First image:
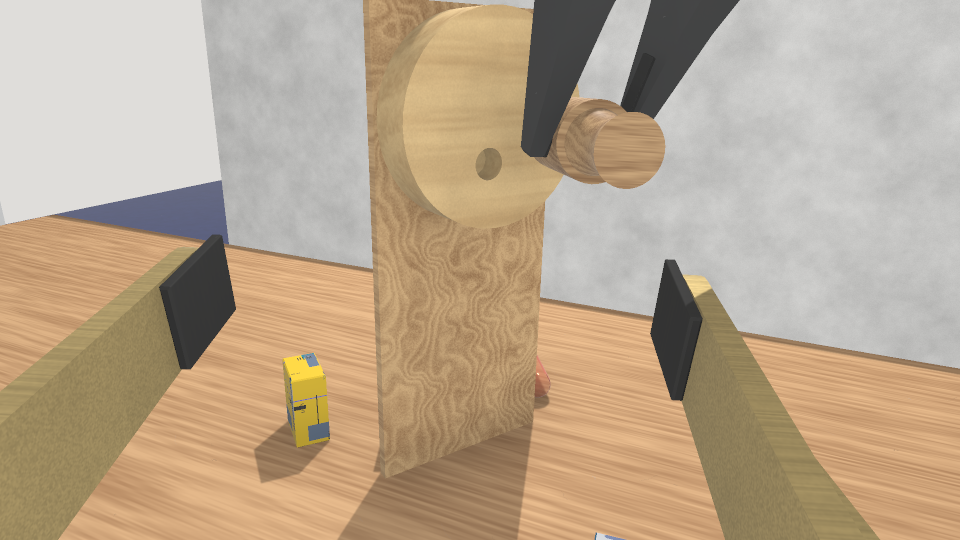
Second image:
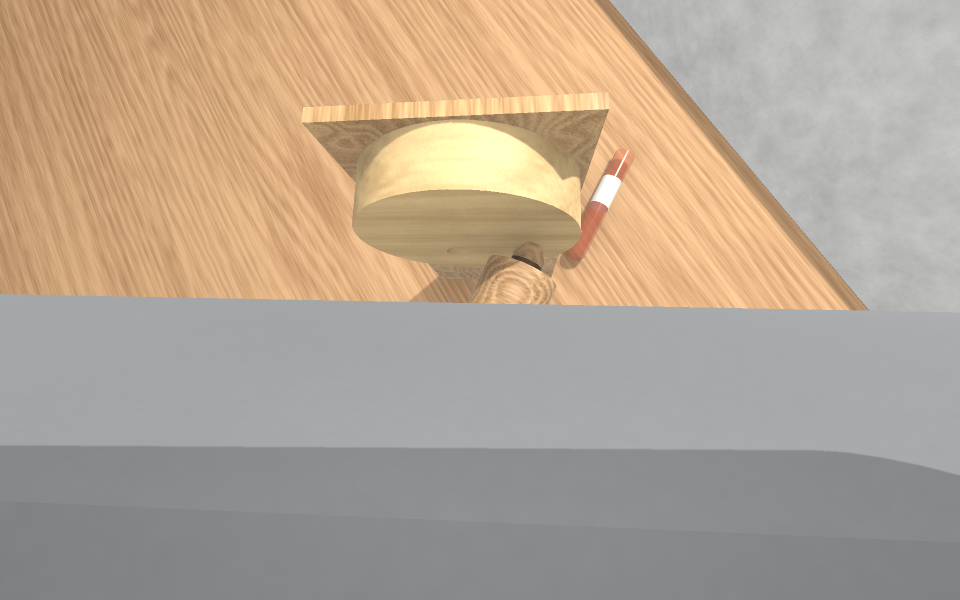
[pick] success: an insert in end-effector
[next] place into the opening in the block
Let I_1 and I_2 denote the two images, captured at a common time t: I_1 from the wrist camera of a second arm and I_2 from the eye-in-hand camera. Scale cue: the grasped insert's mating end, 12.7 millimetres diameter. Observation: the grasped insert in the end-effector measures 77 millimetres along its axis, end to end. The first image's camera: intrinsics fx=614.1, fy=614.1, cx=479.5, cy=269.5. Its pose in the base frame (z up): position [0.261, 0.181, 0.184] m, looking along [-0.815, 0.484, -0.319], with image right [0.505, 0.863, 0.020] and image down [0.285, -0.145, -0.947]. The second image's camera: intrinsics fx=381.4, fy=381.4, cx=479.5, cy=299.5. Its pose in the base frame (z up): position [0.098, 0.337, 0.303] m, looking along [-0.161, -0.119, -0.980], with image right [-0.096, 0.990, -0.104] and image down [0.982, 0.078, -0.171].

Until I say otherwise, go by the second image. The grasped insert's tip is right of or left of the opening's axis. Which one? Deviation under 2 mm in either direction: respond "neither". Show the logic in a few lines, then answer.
Tip at [534, 246], opening at [461, 251]
Gap along the axis ≈ 1.7 mm
Pushed straight in, it lands at [534, 242]
Its miss has a component of 72.1 px right
Scale that way ≈ 2.44 px/mm
Offset = 72.1 / 2.44 = 29.5 mm
Answer: Right
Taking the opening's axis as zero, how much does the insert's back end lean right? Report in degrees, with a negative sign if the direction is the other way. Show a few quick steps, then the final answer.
Tip at [534, 246]
20 mm back along its center line: [513, 292]
If it were straight, that would be at [534, 296]
The difference has a component of 20.8 px left
At about 2.62 px/mm, that's 20.8 / 2.62 = 7.9 mm
Its back end leans asin(7.9 / 20) = 23° that way, so its tip points right
Answer: -23
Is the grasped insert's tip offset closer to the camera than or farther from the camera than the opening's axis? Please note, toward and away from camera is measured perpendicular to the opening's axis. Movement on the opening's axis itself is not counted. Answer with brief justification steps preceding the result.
The second image: tip at [534, 246], opening at [461, 251]
The first image: tip at [551, 131], opening at [488, 164]
Let g be the gap along the axis, d the offset away from the second image's camera, and s the offset to the right in the second image
s ≈ 29.6 mm
In the second image it looks -3.2 mm out along the axis: 0.96 g + 0.29 d - 0.03 s = -3.2
In the first image it looks -19.3 mm across the axis (down is positive): 0.98 d - 0.19 s = -19.3
Solving: g = 1.8 mm, d = -14.0 mm
Answer: Closer
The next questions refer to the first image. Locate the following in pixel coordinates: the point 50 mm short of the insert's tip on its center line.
[596, 142]
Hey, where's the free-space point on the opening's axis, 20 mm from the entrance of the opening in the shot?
[519, 171]
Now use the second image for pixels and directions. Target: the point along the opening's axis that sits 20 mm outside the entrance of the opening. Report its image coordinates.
[460, 297]
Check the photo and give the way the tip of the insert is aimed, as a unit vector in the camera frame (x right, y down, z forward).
[0.42, -0.90, 0.14]
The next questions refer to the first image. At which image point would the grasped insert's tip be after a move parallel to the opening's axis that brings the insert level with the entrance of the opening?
[549, 130]
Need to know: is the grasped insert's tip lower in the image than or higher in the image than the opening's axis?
Higher
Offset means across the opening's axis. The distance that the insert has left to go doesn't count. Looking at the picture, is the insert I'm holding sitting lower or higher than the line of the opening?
higher
